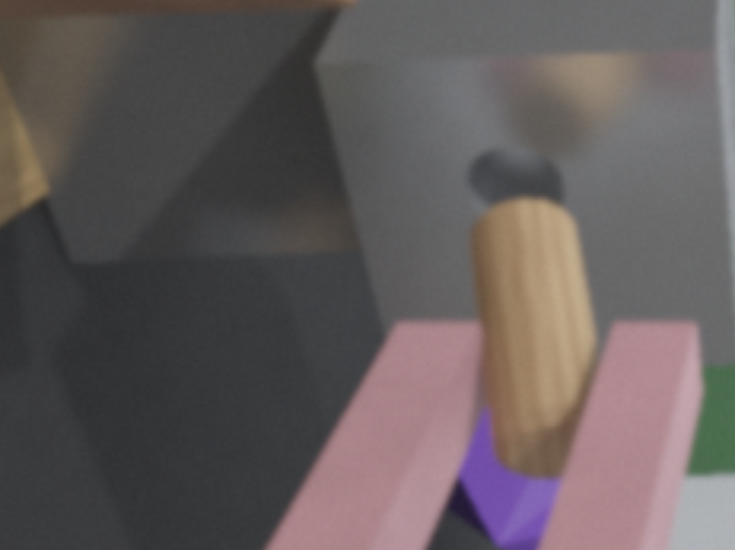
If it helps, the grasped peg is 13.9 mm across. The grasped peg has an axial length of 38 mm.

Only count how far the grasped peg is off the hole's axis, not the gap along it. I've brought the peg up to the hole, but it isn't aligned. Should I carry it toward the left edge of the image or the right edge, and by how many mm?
The left edge, 2.2 mm

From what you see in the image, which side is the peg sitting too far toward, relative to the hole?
The right

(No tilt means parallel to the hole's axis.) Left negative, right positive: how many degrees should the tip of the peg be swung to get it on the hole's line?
14°

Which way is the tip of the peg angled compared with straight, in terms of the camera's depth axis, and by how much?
Toward the camera, 7°

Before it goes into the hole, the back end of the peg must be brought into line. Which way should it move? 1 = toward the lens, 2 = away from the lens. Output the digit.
1

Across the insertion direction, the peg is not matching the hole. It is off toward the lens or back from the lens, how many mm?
Toward the lens, 3.7 mm.
